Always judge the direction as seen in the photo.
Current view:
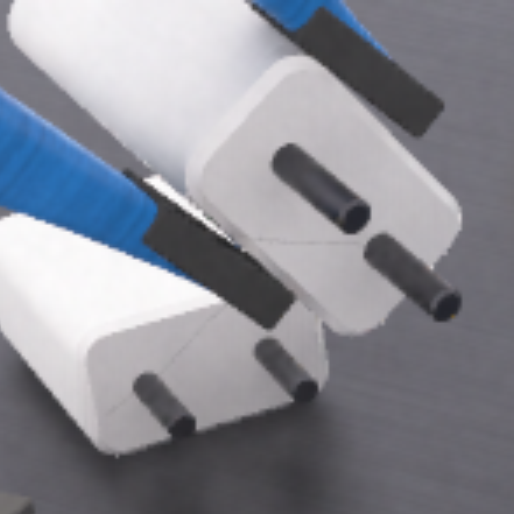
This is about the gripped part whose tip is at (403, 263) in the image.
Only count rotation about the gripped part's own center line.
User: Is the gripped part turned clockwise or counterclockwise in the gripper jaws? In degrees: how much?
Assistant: 6 degrees clockwise
